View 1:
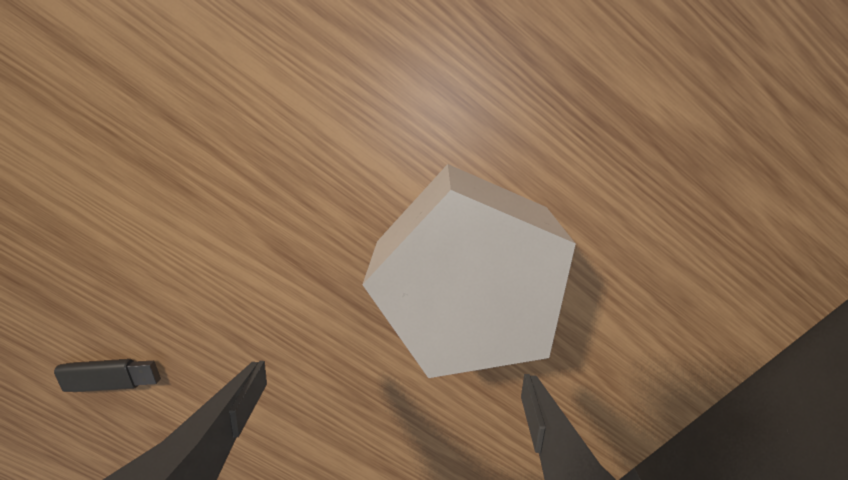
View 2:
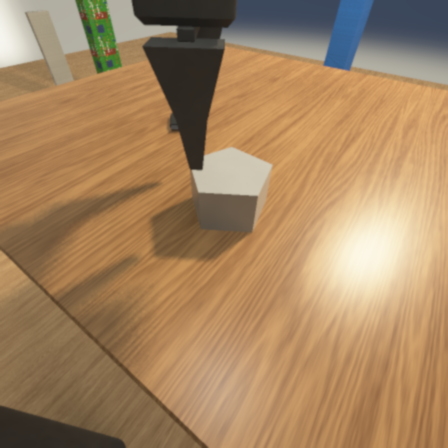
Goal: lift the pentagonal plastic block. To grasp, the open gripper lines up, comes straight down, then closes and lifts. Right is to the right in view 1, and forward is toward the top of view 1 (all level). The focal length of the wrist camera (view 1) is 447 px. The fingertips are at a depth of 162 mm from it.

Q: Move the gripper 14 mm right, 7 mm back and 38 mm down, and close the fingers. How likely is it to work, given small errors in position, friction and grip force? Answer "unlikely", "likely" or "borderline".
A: unlikely

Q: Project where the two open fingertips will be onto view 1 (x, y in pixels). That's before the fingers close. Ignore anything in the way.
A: (329, 331) and (536, 341)

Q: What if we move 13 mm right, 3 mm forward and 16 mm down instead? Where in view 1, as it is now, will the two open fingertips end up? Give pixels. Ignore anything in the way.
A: (312, 339) and (548, 351)

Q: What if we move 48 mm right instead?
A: (398, 374) and (656, 387)
